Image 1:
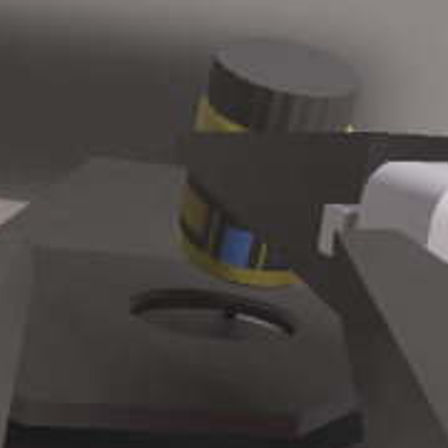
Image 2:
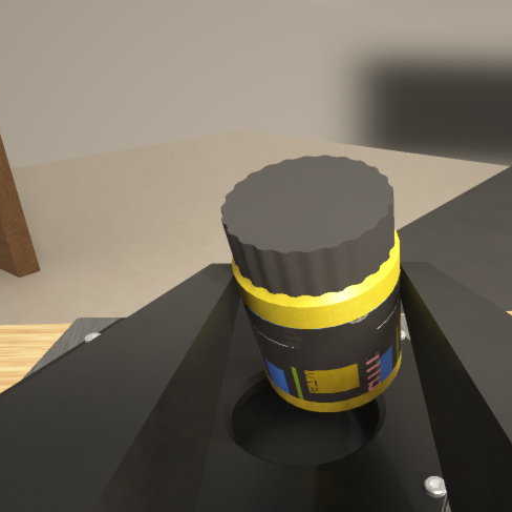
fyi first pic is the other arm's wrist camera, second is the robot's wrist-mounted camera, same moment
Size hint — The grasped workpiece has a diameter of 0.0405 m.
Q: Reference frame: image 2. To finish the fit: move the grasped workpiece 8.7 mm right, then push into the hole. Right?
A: Not yet. That move goes the wrong way. Swing the grasped workpiece's top 7° right and 17° away from the camera, pivoting on its leading end. Move the grasped workpiece 8.7 mm left. Then push it straight in.

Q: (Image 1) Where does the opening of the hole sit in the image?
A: (213, 313)

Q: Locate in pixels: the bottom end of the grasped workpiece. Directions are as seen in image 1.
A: (245, 252)

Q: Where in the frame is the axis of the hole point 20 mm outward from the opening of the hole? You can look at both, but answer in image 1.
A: (222, 243)

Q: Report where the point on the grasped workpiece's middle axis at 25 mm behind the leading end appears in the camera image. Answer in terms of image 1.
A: (263, 173)

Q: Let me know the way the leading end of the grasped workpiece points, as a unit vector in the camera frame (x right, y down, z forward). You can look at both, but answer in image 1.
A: [-0.20, 0.82, 0.53]

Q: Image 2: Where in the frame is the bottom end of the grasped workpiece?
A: (333, 358)

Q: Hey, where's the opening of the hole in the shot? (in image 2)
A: (306, 405)

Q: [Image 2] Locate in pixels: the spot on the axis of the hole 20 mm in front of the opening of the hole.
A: (304, 352)

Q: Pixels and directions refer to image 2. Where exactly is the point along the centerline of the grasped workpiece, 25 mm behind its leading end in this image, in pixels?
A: (323, 298)

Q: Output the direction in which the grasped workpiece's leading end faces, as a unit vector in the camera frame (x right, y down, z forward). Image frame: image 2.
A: [0.08, 0.71, 0.70]

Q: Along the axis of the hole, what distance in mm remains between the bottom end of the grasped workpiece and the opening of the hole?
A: 17.3 mm

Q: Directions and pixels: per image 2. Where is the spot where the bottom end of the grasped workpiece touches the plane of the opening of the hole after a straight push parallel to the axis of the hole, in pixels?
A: (334, 403)

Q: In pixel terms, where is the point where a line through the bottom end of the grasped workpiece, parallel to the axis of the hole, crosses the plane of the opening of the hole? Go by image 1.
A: (238, 310)

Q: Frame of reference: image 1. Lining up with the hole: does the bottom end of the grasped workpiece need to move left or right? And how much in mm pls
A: 6.7 mm left

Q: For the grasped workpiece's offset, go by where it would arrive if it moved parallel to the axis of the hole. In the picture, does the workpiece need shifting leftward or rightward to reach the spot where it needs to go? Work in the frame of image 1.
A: It needs shifting leftward.

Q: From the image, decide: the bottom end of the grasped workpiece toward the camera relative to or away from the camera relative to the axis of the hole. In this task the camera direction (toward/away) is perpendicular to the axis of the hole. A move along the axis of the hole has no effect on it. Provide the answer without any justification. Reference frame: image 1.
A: Away
